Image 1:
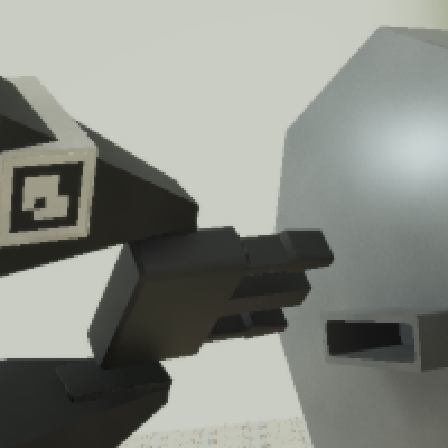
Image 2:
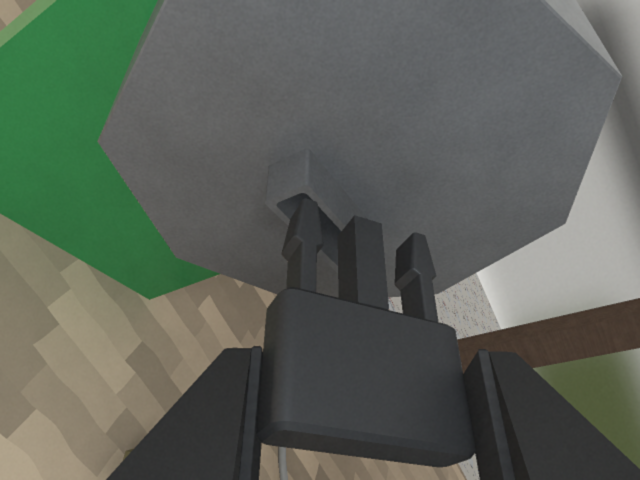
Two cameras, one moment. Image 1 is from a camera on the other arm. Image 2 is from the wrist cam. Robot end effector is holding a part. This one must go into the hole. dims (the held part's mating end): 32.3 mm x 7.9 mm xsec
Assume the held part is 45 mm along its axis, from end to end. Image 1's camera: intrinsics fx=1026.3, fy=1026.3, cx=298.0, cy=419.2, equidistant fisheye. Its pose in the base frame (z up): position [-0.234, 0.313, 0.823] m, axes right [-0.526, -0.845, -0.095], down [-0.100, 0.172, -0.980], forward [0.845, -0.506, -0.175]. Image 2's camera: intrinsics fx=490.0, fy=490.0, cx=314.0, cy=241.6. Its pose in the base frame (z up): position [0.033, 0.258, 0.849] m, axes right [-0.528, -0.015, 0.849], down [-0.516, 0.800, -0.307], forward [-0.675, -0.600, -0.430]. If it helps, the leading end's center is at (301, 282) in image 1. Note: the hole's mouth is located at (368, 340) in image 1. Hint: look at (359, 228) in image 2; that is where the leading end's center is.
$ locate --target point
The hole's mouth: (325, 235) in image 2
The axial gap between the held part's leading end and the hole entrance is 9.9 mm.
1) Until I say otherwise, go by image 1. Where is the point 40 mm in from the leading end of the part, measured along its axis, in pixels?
(134, 304)

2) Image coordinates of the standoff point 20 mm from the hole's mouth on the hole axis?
(290, 353)

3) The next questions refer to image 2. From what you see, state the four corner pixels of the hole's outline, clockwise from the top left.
(274, 204), (304, 191), (370, 262), (343, 271)

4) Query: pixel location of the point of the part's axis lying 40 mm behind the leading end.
(368, 417)

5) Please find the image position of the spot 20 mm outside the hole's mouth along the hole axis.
(325, 305)

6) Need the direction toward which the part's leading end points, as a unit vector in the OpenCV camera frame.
[0.01, -0.80, 0.60]

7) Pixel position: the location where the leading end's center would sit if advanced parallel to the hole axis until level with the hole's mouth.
(357, 194)

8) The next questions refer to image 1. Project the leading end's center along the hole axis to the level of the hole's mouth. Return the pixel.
(338, 278)

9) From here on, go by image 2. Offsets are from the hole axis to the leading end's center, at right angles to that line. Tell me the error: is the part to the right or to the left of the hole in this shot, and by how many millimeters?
To the right, 7.7 millimeters

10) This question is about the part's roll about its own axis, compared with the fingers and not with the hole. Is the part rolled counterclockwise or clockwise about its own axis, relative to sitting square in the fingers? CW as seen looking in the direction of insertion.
clockwise

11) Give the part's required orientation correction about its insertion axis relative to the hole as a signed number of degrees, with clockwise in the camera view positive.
34°

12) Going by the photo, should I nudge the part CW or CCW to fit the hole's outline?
Nudge it 34° CW.

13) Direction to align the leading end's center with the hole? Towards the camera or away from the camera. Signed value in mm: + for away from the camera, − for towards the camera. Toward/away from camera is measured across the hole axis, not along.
+15.1

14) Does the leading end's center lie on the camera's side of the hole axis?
yes
